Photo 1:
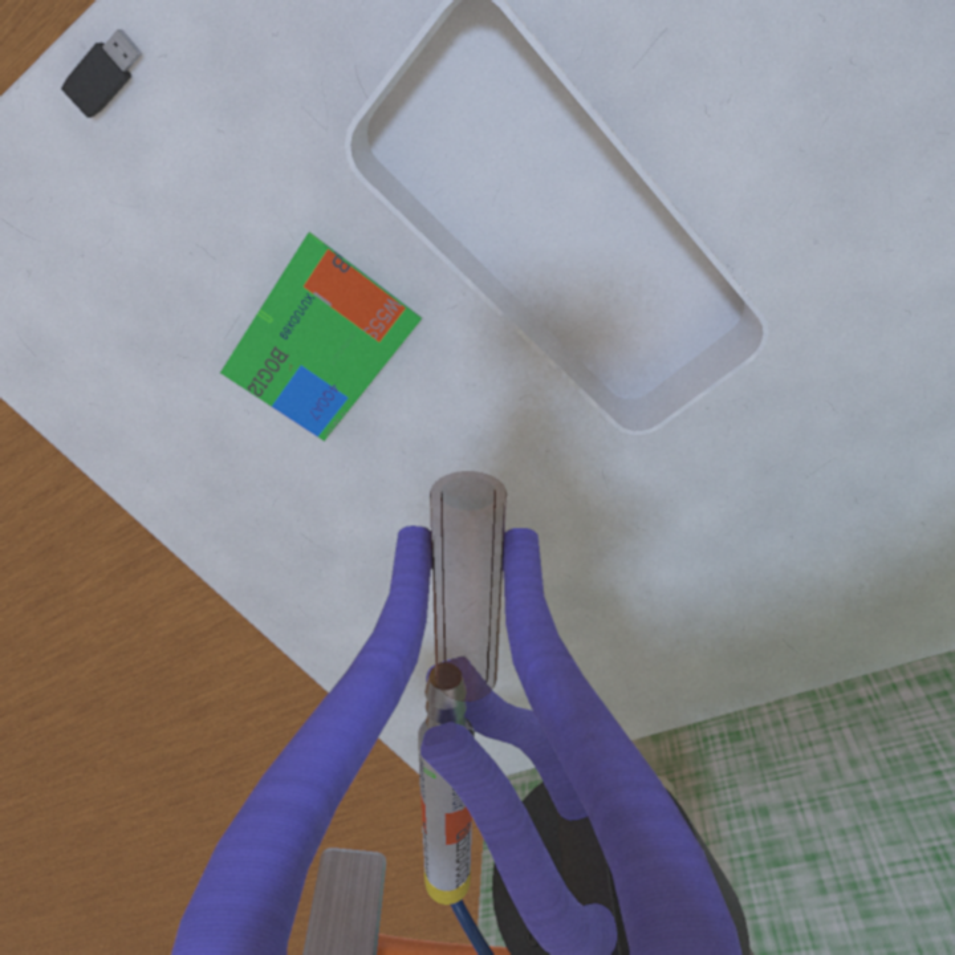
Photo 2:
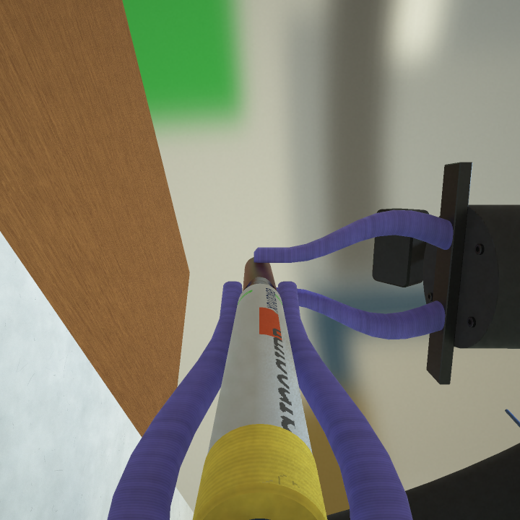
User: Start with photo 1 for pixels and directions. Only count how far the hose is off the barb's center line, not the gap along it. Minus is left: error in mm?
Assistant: 5 mm
